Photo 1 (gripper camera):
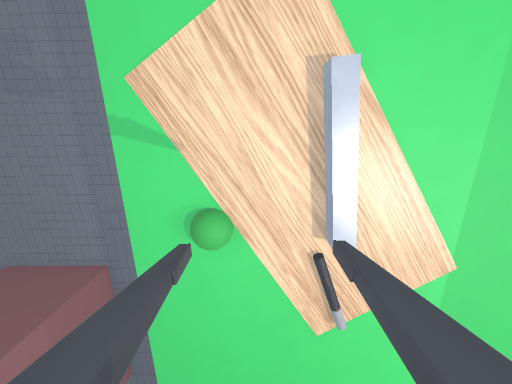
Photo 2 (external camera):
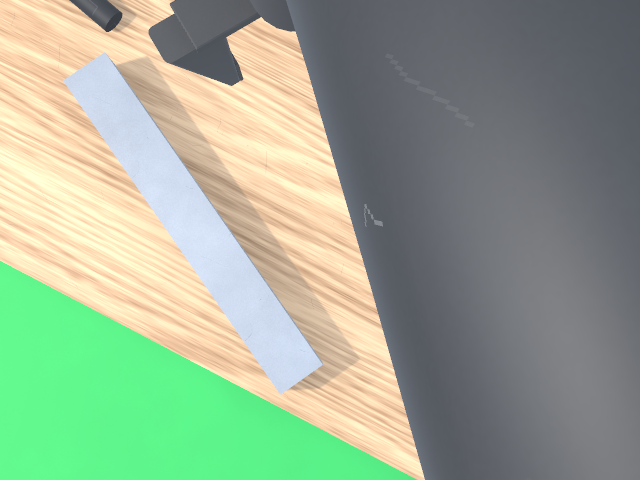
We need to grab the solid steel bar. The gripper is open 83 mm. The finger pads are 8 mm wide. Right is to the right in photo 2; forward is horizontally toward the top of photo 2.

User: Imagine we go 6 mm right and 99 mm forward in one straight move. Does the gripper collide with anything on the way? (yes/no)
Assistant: no
